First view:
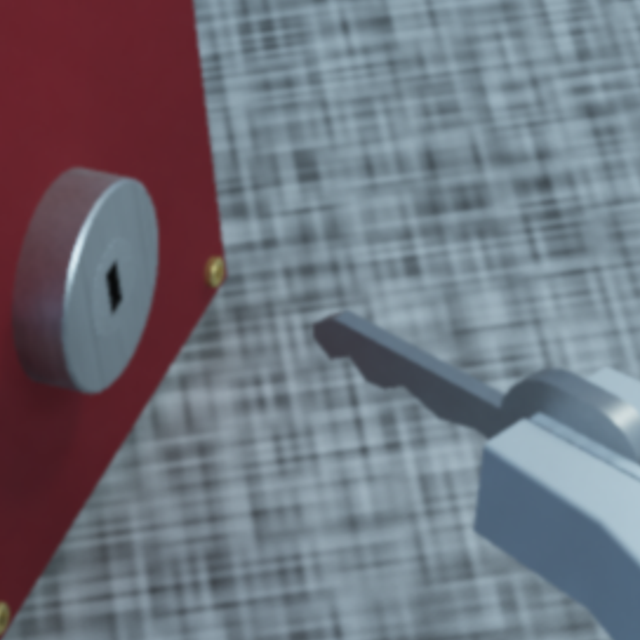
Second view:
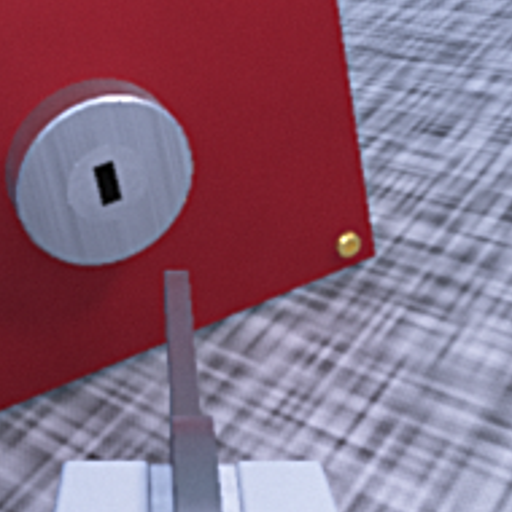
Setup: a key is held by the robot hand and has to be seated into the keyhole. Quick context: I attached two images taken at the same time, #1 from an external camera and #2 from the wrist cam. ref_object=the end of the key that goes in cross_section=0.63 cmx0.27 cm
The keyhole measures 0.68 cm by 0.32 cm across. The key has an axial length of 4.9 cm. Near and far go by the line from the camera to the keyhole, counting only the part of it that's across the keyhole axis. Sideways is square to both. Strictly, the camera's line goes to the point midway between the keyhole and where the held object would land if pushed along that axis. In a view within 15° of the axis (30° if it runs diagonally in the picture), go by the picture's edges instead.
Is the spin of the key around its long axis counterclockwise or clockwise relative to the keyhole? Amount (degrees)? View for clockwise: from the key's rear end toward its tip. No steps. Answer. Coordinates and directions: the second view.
Clockwise, 12°
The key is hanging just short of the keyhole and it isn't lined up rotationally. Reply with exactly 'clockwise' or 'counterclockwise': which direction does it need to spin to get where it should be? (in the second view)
counterclockwise
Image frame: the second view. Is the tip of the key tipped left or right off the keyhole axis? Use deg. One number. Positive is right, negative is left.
18
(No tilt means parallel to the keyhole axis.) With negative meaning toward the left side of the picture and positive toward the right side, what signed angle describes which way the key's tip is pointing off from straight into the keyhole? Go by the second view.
+18°
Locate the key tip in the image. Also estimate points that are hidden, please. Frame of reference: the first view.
(320, 325)
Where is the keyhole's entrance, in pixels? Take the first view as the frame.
(113, 287)
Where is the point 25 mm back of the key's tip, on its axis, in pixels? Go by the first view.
(480, 412)
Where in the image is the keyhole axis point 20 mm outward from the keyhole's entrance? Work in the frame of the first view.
(262, 320)
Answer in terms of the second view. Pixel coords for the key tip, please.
(175, 277)
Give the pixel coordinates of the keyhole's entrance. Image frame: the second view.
(107, 183)
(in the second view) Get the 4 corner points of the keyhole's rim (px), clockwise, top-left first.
(92, 167), (113, 159), (122, 199), (102, 206)
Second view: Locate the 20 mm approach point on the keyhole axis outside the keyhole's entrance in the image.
(155, 253)
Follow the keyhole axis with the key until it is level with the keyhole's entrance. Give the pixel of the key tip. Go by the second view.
(105, 176)
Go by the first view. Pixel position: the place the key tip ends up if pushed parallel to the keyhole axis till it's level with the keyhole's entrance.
(112, 280)
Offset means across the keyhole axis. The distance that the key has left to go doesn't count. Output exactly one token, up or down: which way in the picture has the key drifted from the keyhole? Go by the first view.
up
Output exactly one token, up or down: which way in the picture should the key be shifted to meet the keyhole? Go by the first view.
down
